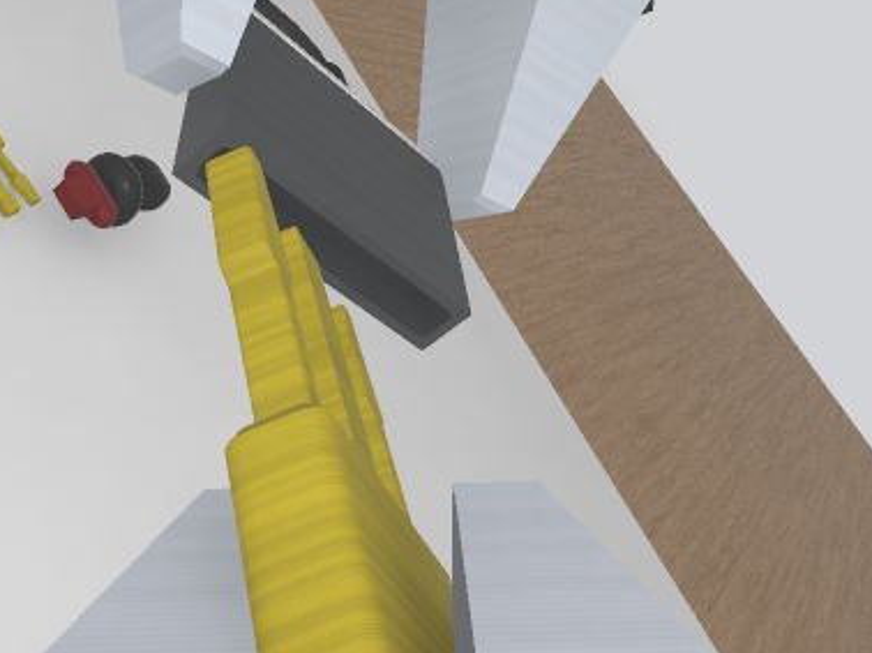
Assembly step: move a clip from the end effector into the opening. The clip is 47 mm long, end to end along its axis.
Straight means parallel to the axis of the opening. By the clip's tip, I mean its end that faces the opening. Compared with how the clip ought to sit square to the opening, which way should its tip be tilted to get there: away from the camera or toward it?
Away from the camera

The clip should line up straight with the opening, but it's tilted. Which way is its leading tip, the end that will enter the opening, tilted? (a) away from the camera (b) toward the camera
b

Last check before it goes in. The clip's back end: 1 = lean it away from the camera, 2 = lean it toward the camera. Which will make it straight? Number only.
2

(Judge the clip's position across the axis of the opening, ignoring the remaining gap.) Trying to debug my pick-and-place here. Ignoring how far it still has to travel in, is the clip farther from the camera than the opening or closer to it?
Closer

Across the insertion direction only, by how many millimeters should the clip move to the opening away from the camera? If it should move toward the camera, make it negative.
+5.4 mm

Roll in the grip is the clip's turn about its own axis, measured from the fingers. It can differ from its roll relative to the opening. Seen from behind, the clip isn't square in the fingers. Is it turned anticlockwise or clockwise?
anticlockwise

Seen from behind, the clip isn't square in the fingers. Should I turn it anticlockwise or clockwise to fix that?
clockwise

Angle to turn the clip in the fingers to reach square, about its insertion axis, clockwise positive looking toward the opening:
+15°

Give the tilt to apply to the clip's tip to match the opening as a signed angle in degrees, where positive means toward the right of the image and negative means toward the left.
+12°

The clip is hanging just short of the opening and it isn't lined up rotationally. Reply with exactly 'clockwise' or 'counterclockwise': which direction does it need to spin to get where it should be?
counterclockwise

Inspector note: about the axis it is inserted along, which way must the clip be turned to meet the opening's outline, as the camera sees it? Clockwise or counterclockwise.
counterclockwise

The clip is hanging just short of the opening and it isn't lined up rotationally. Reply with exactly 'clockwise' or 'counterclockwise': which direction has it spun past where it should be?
clockwise

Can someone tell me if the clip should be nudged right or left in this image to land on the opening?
It should be nudged right.

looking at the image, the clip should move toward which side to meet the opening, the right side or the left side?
the right side
